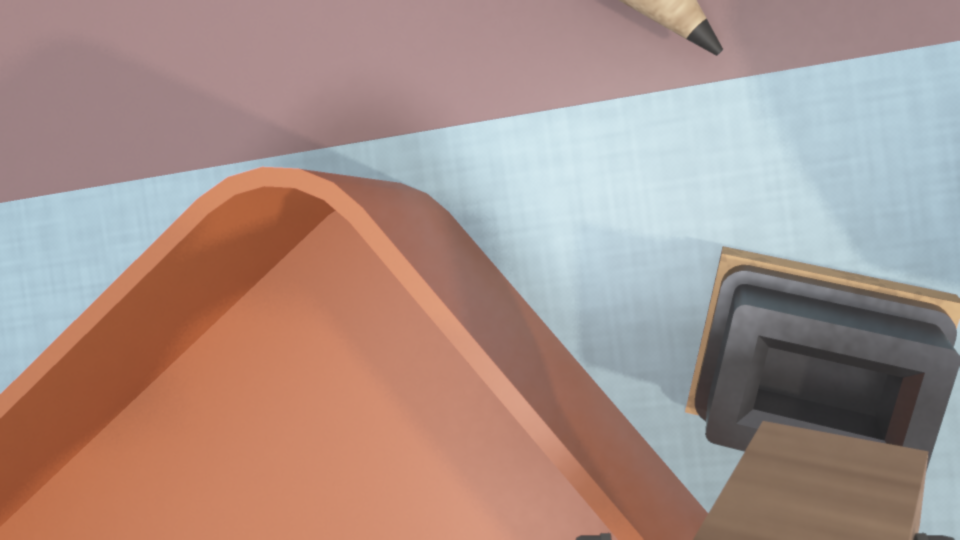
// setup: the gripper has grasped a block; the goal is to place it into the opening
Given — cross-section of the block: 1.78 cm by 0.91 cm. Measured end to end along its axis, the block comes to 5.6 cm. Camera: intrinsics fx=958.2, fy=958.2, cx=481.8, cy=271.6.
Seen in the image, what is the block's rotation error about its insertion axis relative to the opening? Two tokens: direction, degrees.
anticlockwise 10

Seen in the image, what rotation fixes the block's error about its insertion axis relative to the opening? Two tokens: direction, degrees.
clockwise 10

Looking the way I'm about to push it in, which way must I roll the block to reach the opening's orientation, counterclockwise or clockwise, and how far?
Clockwise, 10°.

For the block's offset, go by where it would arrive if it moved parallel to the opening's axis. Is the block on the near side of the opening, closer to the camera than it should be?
Yes

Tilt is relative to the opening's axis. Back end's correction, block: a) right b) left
a

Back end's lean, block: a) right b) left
b

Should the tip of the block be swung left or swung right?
It should be swung left.
